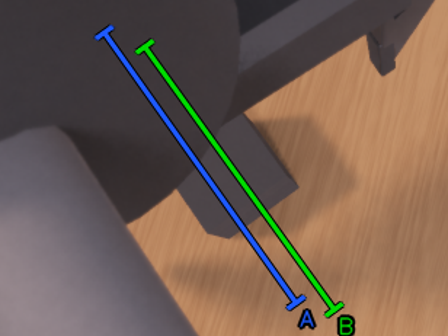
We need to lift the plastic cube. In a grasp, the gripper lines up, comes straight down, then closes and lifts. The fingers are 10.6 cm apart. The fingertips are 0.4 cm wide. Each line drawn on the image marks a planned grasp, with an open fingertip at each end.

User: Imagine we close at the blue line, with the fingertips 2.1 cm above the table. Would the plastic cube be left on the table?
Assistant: No.
